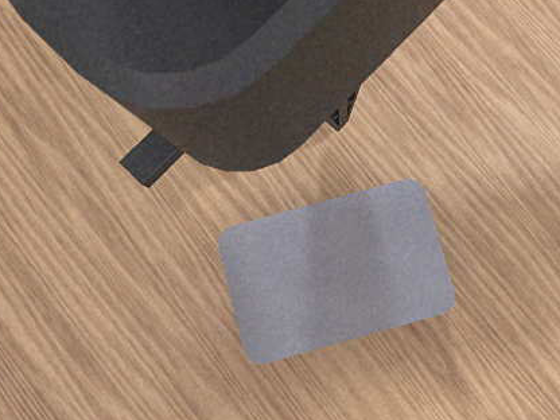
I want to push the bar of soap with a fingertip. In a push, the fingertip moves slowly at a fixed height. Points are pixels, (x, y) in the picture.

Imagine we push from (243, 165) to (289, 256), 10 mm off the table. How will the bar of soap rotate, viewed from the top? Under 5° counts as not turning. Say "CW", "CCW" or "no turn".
CCW

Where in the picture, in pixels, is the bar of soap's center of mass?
(336, 269)
